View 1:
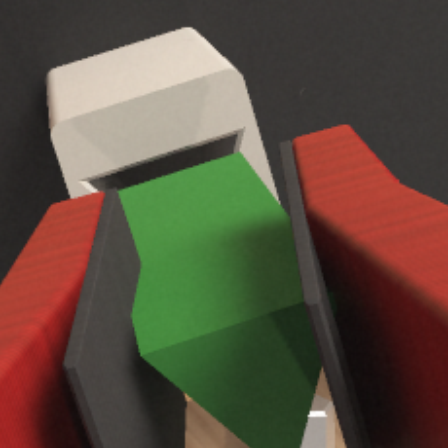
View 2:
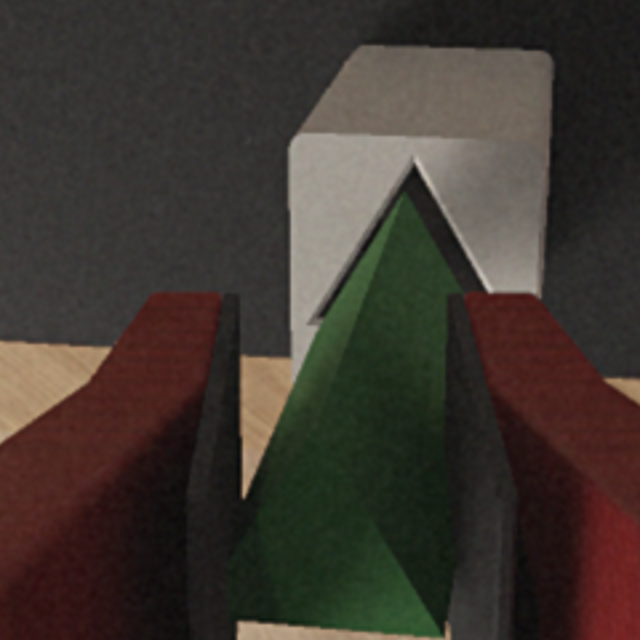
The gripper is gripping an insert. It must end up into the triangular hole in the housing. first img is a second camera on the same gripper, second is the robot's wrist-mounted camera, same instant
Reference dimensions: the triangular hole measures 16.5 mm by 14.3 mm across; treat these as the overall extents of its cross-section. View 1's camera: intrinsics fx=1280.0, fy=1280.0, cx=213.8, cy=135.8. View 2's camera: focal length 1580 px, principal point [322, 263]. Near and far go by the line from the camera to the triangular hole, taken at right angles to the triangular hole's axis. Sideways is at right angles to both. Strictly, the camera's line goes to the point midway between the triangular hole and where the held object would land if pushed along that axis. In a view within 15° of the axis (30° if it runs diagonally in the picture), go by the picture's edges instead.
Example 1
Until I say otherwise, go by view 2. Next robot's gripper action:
It's lined up and straight, so slide it straight in.
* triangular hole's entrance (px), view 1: [176, 200]
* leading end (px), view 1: [184, 211]
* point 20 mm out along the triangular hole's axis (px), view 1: [201, 256]
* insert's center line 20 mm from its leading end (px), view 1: [211, 271]
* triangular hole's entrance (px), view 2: [412, 273]
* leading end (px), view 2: [403, 288]
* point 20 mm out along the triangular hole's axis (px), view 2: [382, 366]
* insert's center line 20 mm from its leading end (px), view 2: [371, 389]
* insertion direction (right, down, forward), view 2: [0.16, -0.33, 0.93]
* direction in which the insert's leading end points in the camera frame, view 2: [0.16, -0.33, 0.93]
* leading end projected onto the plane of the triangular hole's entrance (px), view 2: [409, 271]
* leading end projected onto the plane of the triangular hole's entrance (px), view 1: [179, 200]
